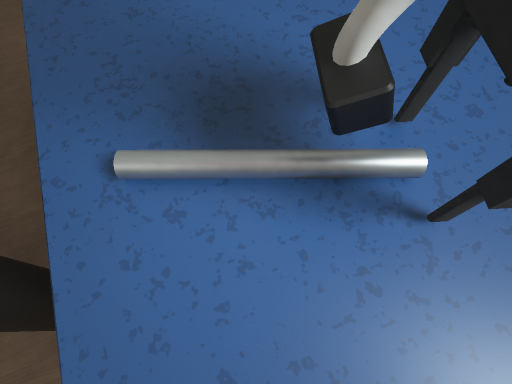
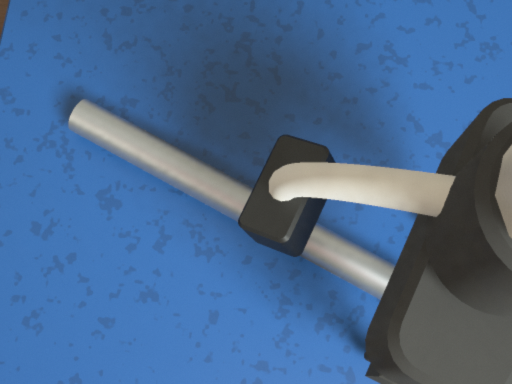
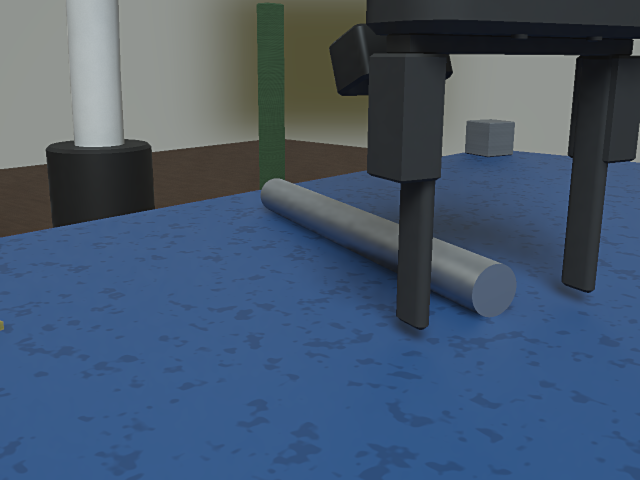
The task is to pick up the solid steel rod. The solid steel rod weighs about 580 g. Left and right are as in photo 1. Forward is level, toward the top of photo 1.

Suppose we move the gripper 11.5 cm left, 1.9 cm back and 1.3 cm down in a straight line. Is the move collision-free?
No
